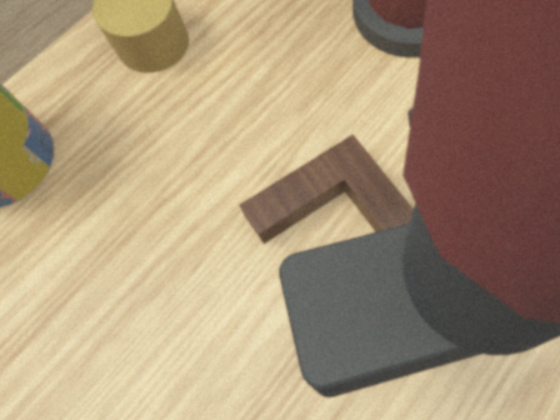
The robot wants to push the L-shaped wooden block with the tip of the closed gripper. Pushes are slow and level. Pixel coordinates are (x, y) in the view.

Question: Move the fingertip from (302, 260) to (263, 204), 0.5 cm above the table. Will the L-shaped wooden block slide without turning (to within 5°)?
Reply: No.
